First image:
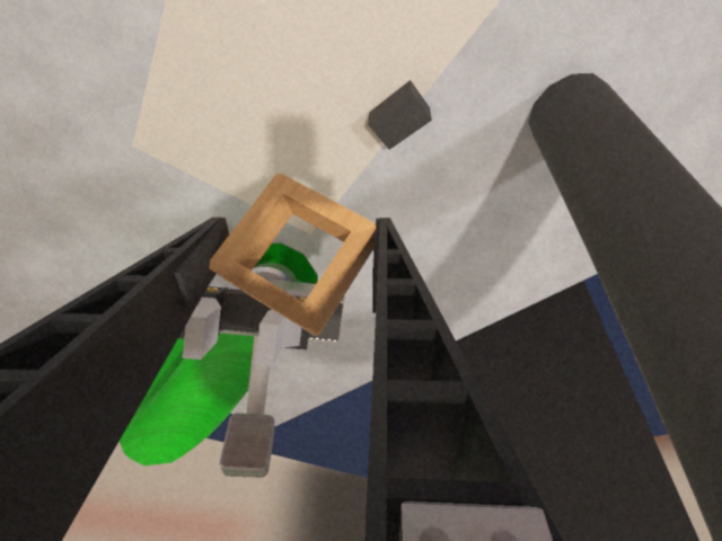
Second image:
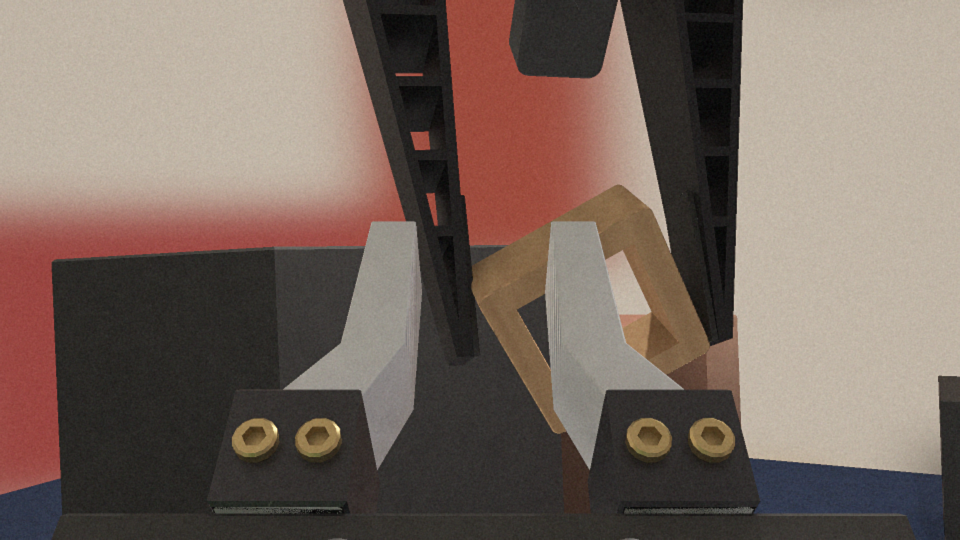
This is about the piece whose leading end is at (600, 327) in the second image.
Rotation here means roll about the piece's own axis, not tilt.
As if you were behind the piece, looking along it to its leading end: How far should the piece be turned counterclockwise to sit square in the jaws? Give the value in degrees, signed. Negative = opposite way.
30

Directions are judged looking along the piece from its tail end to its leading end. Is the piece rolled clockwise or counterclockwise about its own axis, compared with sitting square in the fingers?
clockwise

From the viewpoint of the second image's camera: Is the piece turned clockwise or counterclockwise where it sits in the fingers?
counterclockwise

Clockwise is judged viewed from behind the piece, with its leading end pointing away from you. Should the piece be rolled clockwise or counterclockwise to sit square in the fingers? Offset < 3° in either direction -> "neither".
counterclockwise
